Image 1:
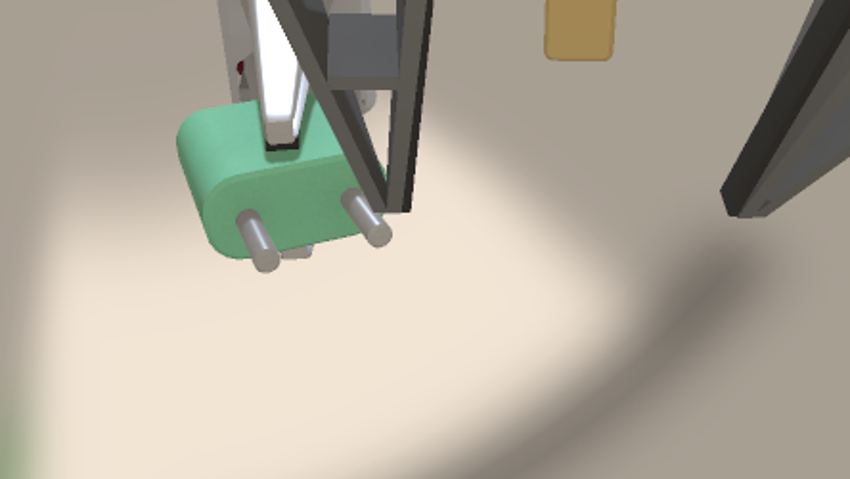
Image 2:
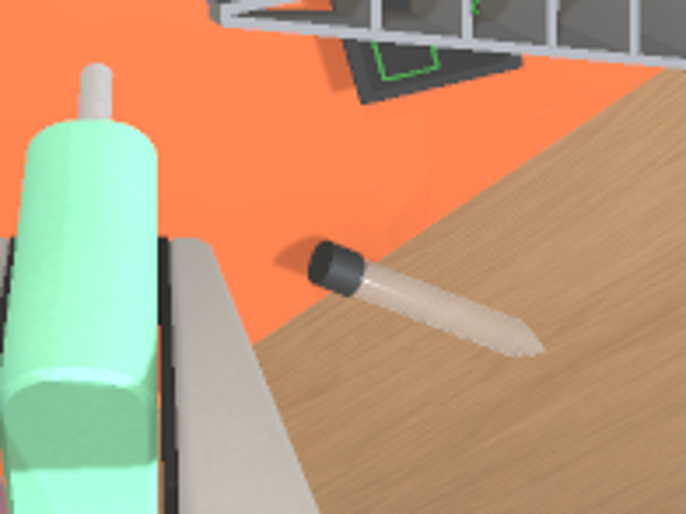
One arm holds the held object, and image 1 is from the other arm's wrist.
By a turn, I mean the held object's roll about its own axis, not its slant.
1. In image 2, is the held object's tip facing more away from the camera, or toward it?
away
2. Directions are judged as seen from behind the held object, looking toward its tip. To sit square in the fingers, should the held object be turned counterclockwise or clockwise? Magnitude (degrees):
0 deg
